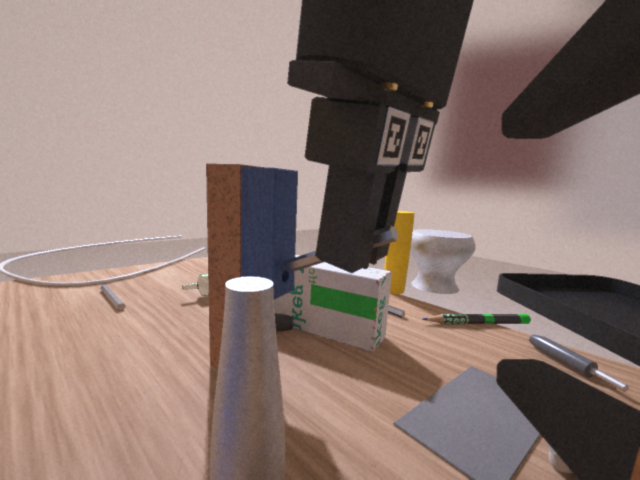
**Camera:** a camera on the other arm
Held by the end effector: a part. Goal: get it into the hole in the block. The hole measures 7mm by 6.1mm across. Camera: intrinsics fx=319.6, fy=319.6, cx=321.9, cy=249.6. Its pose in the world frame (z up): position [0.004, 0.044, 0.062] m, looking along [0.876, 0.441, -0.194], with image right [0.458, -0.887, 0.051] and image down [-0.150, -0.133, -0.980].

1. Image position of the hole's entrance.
[285, 276]
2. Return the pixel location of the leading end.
[288, 266]
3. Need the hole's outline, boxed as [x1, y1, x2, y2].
[282, 269, 289, 282]
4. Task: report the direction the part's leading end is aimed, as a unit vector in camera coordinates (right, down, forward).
[-0.75, 0.25, 0.61]
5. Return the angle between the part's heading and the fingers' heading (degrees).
56 degrees
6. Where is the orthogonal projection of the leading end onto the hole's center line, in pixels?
[287, 276]
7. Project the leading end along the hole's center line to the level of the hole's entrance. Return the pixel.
[285, 266]
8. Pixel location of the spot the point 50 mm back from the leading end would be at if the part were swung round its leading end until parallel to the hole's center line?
[387, 284]
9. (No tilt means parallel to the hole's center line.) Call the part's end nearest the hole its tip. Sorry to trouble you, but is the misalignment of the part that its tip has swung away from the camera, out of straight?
Yes
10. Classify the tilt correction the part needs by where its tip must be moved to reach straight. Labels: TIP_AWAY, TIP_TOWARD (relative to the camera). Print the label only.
TIP_TOWARD
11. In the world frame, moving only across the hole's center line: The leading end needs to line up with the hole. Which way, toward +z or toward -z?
-z
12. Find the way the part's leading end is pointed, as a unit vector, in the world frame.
[0.16, 0.90, -0.40]
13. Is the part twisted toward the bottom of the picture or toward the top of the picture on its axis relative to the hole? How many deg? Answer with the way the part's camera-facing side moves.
Can't tell exactly from this view: somewhere between 20 degrees up and 15 degrees down. I'd look again from closer, or from another side.
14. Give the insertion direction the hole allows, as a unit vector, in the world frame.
[0.00, 1.00, 0.00]
